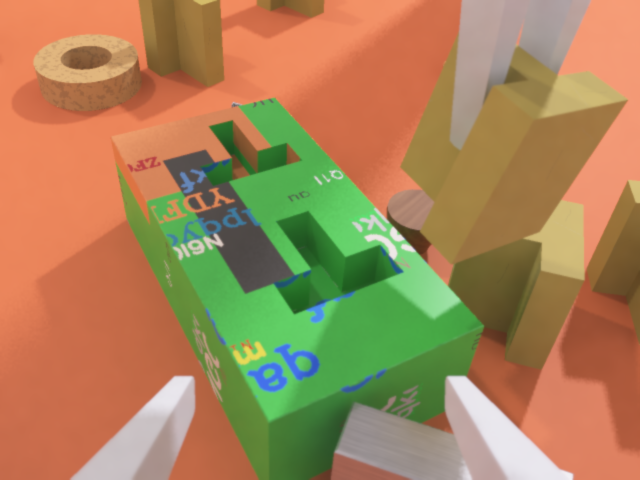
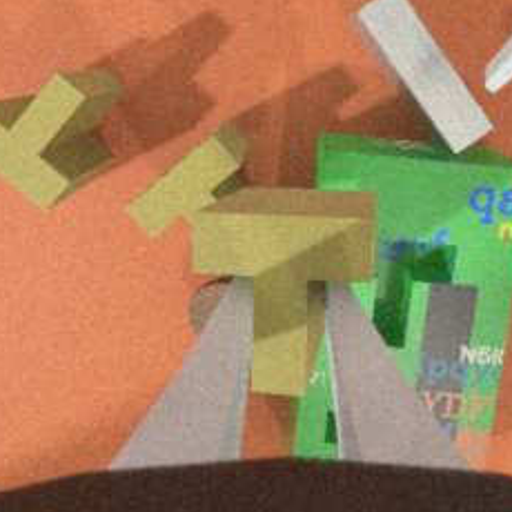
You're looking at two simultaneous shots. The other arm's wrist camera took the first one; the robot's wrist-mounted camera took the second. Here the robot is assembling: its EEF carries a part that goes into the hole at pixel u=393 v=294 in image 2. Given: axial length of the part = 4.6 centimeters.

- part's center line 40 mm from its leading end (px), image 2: (284, 296)
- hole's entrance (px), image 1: (320, 252)

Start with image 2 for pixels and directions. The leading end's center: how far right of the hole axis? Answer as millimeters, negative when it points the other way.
-21.7

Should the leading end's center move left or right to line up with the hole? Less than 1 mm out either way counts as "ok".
right
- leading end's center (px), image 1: (453, 203)

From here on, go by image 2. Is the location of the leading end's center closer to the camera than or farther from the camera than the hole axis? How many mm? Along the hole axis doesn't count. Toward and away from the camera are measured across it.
closer, 31.2 mm

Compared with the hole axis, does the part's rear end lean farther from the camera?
no

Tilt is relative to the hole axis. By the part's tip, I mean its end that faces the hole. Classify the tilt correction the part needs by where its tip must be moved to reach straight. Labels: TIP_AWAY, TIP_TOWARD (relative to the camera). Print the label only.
TIP_TOWARD
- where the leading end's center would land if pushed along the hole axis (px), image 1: (439, 262)
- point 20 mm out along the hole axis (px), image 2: (405, 322)

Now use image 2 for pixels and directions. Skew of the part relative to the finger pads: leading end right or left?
right
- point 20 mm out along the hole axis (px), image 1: (323, 204)
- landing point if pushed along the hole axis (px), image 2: (306, 227)
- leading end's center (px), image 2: (309, 253)

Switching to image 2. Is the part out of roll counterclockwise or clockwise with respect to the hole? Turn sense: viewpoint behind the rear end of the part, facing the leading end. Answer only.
counterclockwise
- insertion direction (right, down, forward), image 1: [-0.05, 0.73, 0.68]

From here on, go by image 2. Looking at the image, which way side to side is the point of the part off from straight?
Right
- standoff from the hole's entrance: 24.7 mm
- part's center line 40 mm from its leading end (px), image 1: (515, 86)
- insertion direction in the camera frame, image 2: [0.00, -0.16, 0.99]

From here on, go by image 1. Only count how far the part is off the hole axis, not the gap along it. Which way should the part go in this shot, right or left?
It should go left.
